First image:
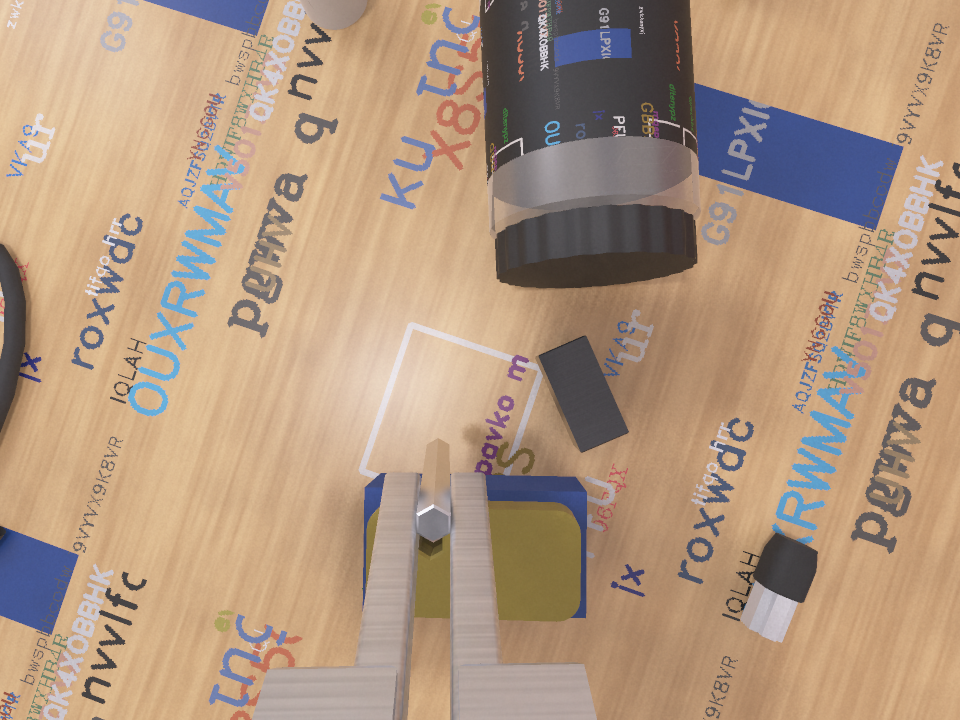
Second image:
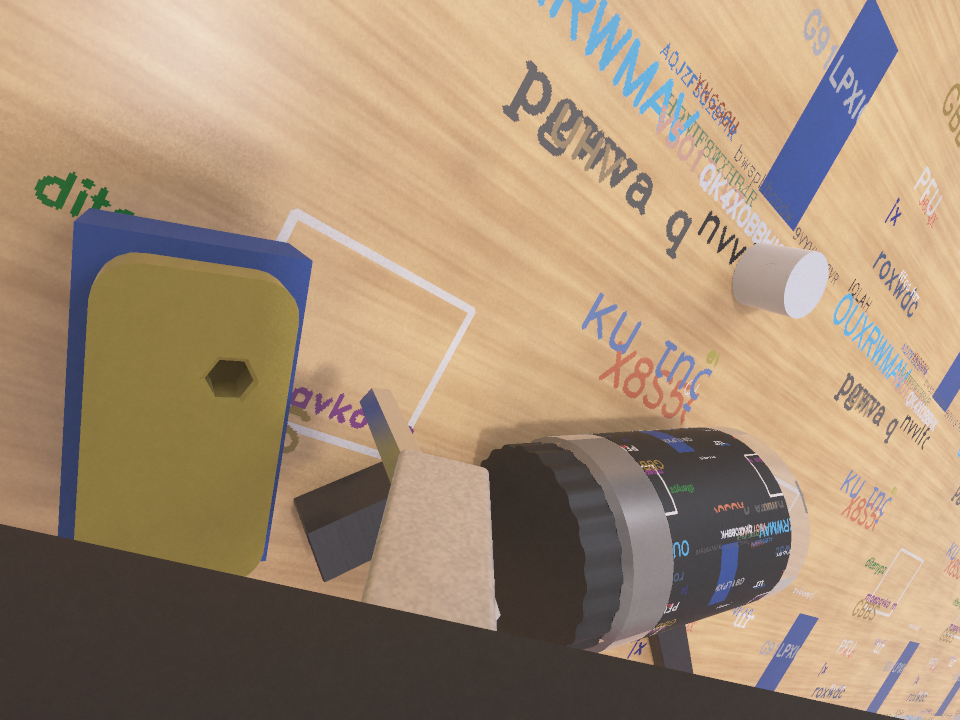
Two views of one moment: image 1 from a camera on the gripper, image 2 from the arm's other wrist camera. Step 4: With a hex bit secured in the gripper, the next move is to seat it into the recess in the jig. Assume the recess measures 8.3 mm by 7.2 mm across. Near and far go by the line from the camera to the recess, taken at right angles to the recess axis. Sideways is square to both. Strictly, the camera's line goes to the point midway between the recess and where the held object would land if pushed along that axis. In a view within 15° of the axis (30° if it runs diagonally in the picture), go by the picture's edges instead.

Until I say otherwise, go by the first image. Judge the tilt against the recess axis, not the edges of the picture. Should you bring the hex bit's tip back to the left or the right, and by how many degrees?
The right, 5°
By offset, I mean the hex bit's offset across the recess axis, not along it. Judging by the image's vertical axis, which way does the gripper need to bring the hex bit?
Down
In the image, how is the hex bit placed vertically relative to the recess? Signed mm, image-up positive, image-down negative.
+28 mm
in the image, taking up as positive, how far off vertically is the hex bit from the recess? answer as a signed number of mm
+28 mm
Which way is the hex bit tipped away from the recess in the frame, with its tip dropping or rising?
rising
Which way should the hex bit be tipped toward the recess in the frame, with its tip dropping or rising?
dropping
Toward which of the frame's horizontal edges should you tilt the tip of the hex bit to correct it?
Toward the bottom edge
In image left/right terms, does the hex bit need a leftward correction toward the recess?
Yes
